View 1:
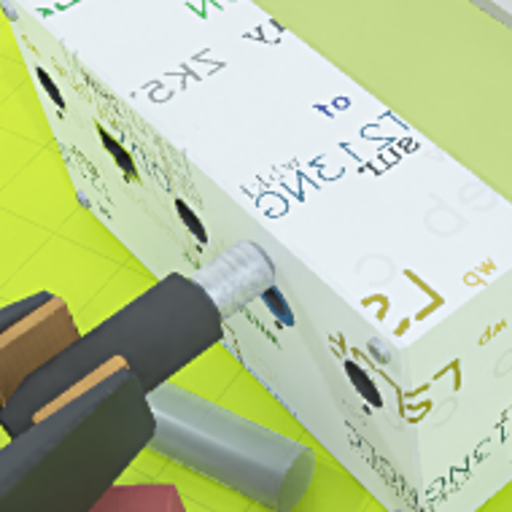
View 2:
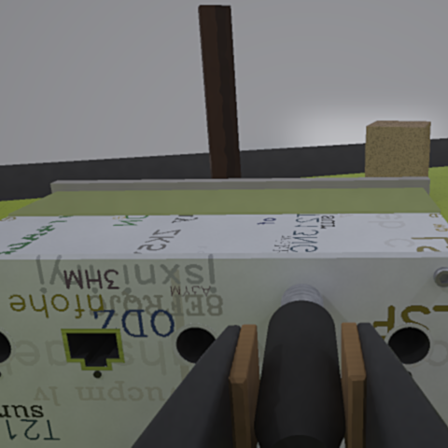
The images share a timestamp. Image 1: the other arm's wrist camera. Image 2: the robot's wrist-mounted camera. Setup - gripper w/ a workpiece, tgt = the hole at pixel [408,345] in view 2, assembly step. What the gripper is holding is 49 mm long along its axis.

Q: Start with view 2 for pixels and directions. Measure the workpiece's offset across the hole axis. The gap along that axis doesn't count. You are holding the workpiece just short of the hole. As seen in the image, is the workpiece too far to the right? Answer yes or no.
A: No
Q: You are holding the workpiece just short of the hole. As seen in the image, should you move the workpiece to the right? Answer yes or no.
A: Yes
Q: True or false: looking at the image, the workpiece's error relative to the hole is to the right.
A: False
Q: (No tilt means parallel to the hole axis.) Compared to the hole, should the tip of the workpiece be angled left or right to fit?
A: Right.
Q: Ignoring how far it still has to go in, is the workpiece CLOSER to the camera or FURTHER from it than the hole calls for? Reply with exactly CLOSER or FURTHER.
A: CLOSER
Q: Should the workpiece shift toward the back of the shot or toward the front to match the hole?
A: Toward the back
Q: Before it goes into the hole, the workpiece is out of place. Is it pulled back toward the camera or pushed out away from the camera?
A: Pulled back
